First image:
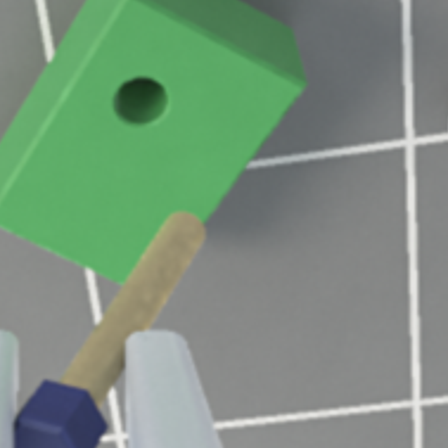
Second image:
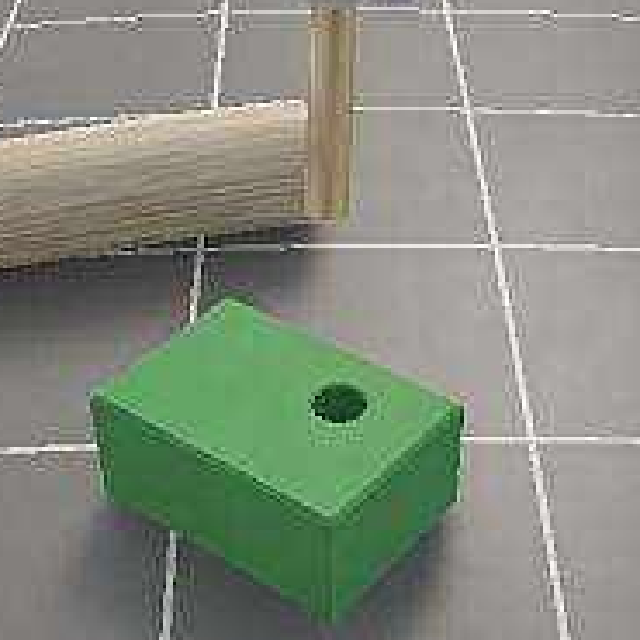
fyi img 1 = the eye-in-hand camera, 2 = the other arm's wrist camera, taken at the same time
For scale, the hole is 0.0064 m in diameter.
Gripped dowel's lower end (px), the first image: (185, 230)
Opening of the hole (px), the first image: (141, 102)
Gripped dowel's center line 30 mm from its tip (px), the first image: (80, 393)
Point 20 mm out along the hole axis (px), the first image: (148, 185)
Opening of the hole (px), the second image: (338, 402)
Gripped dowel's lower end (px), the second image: (326, 215)
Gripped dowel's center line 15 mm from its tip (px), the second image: (332, 70)
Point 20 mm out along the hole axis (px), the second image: (338, 262)
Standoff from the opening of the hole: 28.3 mm
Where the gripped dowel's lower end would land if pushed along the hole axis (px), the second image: (328, 422)
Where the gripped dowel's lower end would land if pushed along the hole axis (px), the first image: (171, 107)
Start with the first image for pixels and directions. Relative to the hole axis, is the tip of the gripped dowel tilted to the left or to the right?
Right
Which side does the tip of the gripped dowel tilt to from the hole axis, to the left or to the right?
Right
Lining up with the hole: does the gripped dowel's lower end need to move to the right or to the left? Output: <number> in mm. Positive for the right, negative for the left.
-3.6
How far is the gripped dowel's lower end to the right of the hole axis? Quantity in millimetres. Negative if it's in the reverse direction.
3.6
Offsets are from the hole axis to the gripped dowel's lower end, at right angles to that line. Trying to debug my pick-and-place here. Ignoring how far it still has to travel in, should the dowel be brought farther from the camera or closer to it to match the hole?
Closer
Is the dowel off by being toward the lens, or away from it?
Away from the lens, 1.1 mm.
